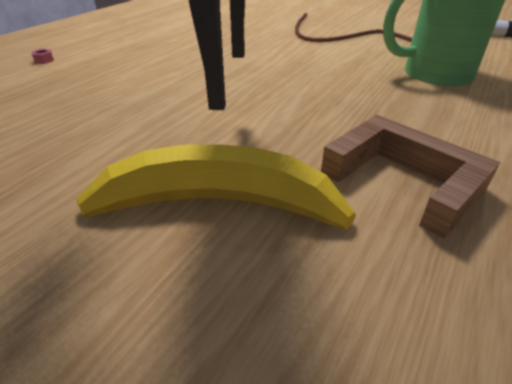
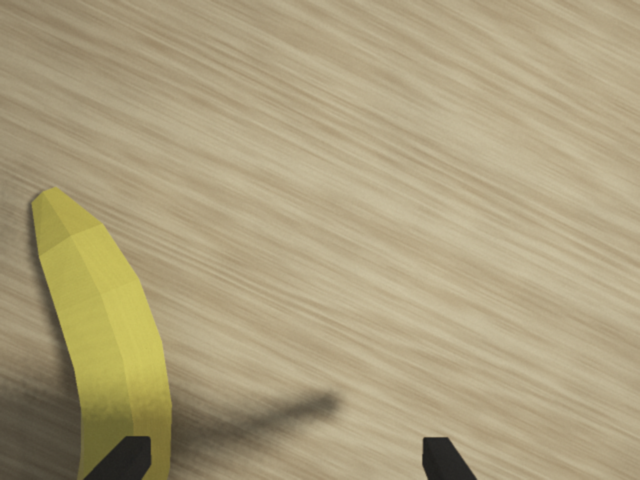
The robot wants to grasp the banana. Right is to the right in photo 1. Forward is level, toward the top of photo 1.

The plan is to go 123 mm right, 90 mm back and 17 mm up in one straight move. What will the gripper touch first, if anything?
Nothing
